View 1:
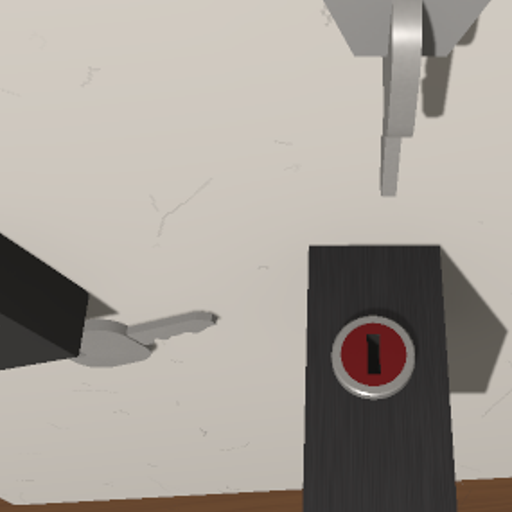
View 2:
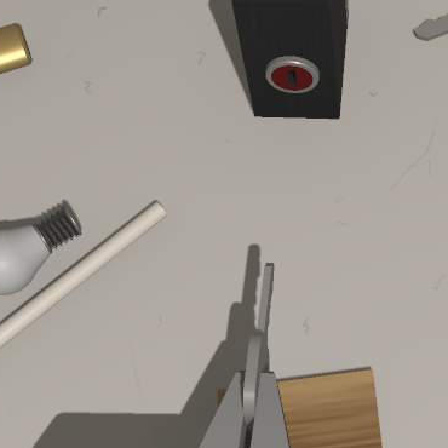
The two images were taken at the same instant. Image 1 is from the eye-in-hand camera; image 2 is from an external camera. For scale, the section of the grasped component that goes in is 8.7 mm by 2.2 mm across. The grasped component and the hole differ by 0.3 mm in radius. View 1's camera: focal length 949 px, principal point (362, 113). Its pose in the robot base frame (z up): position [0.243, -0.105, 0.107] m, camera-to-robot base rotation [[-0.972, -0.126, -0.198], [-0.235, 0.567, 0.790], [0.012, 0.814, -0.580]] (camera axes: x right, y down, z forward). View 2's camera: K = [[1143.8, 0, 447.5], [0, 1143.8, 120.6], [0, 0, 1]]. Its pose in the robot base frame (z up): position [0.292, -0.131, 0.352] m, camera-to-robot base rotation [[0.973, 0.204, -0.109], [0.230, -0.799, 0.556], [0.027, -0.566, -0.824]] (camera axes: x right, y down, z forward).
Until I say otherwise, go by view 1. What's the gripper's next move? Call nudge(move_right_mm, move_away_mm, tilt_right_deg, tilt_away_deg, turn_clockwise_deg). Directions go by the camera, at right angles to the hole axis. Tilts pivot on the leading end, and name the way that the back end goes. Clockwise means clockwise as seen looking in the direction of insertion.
nudge(-0.1, 0.0, 0, 0, 0)
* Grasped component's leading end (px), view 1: (387, 182)
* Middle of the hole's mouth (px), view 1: (373, 353)
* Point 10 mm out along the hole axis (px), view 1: (374, 336)
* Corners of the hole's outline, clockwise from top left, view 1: (366, 334), (379, 334), (380, 374), (367, 374)
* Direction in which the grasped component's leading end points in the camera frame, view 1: [-0.02, 0.58, 0.82]
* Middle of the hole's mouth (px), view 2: (292, 78)
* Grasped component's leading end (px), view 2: (270, 264)
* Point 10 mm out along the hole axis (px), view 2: (289, 101)
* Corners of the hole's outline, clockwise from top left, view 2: (286, 70), (295, 70), (297, 86), (289, 85)
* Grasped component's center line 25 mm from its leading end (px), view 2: (261, 338)
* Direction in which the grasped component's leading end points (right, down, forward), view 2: [0.01, -0.82, 0.57]
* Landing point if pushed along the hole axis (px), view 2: (291, 78)
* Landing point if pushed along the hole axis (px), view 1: (374, 354)
